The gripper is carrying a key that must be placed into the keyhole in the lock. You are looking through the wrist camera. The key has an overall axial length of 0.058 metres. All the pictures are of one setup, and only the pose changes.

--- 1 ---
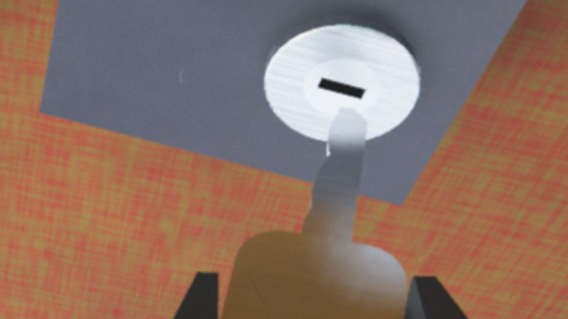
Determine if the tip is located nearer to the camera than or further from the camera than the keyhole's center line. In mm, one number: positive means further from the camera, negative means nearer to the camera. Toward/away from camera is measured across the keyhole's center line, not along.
+1.9

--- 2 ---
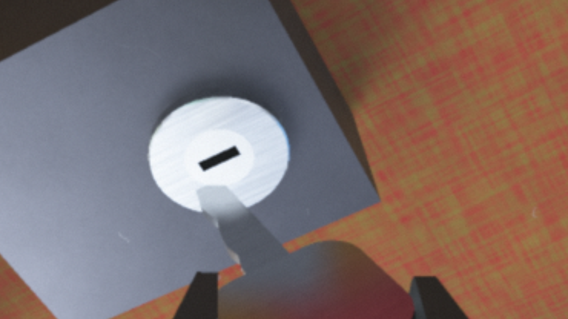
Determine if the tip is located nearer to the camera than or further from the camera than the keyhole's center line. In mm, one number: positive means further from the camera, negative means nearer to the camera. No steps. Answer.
-0.3

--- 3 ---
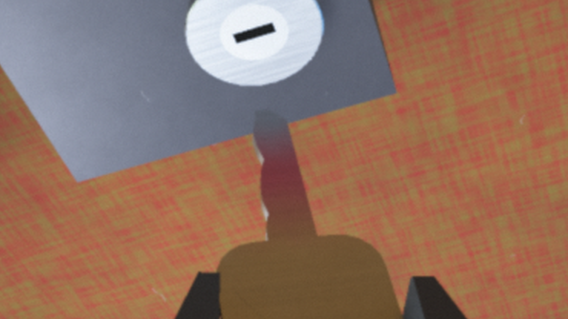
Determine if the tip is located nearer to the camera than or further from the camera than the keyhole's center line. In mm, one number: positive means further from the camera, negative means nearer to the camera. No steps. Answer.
-0.1

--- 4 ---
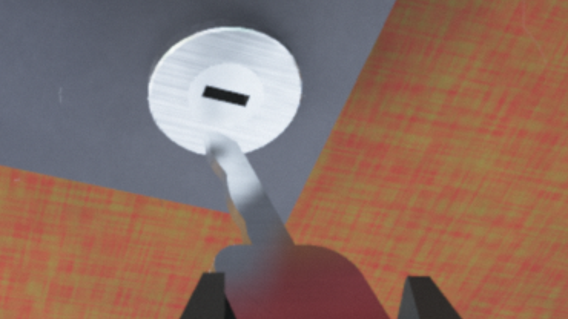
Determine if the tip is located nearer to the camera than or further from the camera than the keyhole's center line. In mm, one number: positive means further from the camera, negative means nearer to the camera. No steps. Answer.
+6.3

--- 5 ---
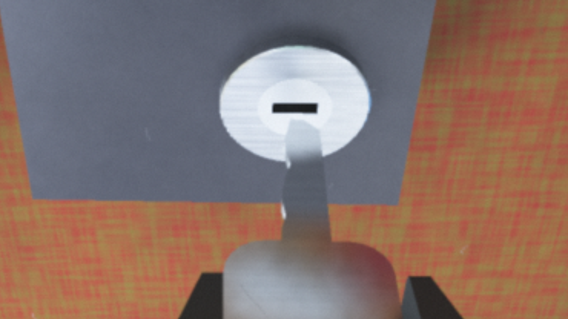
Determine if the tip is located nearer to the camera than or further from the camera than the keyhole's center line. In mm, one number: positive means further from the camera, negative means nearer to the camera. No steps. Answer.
0.0

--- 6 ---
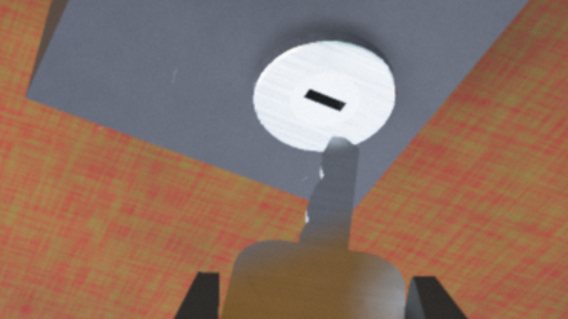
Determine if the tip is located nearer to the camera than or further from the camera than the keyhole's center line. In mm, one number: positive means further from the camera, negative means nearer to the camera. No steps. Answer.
-2.0

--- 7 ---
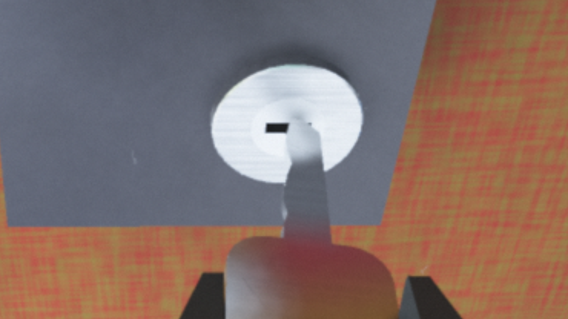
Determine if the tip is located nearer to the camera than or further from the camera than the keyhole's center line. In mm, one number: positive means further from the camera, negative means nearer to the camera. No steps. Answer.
-1.2

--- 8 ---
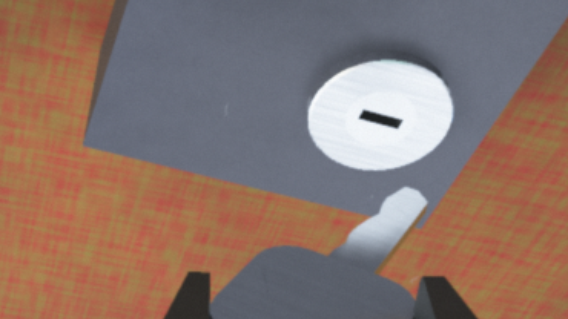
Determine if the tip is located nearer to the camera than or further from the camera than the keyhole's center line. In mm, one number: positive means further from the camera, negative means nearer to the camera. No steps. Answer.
+4.9
